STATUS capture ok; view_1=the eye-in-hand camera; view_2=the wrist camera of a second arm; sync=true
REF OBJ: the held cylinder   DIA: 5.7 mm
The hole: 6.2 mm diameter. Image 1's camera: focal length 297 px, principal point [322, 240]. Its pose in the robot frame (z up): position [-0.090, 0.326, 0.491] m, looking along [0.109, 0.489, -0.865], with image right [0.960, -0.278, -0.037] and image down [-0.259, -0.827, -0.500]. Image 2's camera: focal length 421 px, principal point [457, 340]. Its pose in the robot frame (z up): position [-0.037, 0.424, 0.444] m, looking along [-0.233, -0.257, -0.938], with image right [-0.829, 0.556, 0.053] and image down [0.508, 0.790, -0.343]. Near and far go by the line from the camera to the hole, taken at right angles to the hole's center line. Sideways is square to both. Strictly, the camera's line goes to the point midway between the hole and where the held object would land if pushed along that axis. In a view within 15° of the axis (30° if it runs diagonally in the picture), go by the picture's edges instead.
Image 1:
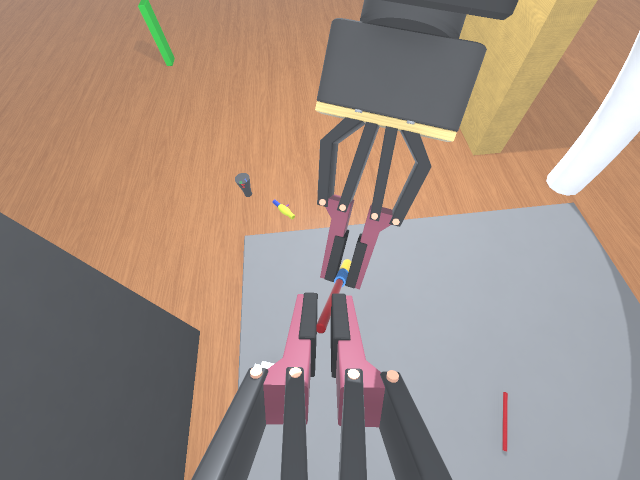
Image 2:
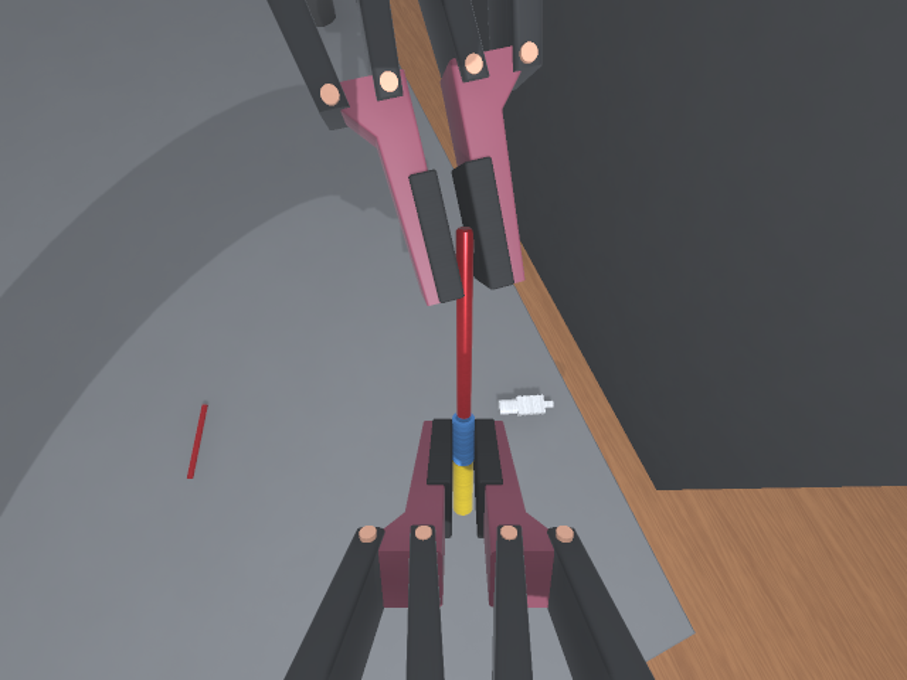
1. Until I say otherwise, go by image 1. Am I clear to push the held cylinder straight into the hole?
Yes. It's lined up and straight, so push it straight in.
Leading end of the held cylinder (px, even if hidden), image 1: [339, 282]
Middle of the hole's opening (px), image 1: [339, 282]
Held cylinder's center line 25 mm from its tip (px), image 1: [334, 294]
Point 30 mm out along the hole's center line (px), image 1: [333, 297]
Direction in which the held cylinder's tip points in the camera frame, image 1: [0.19, -0.20, 0.96]
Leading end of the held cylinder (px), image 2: [463, 415]
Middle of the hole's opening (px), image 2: [463, 417]
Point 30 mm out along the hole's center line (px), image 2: [464, 350]
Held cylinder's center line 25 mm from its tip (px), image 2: [464, 360]
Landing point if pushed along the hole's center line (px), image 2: [463, 417]
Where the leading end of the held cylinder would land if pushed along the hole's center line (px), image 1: [339, 281]
